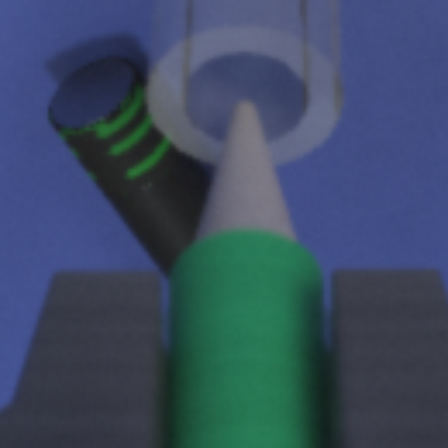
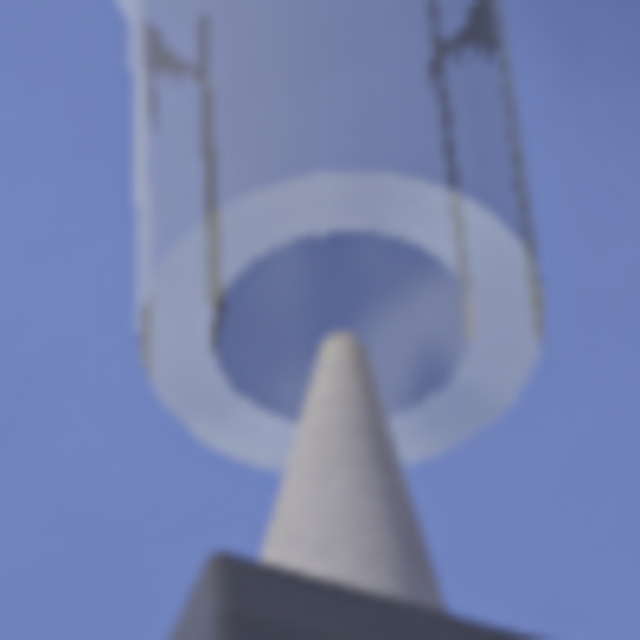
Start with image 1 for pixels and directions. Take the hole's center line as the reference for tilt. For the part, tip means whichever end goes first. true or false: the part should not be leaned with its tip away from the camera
true
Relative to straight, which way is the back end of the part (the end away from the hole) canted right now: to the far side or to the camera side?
Camera side
